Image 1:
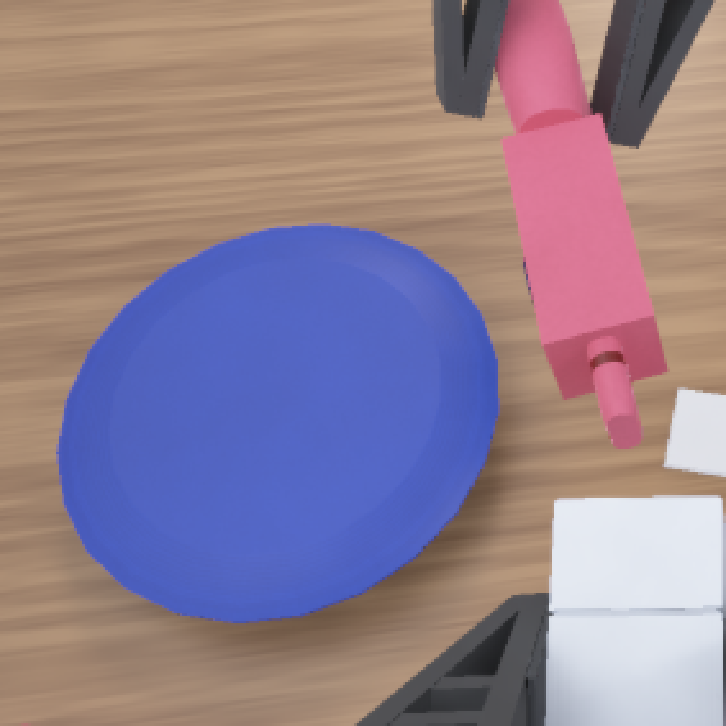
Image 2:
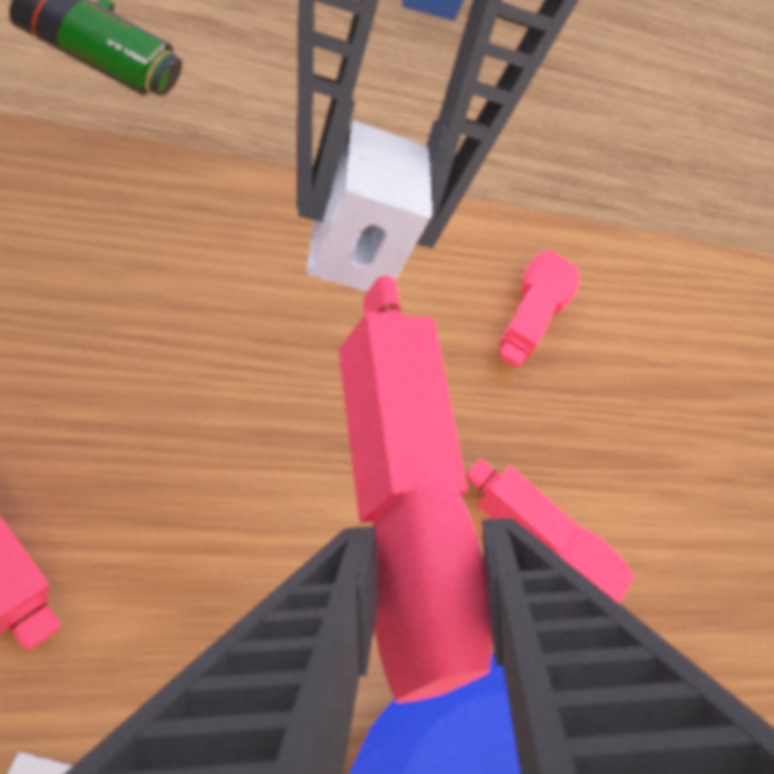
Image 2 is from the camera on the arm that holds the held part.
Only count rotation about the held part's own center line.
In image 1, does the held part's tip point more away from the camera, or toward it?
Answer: Toward
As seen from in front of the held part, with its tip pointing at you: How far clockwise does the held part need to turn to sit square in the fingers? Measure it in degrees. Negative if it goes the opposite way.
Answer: 28
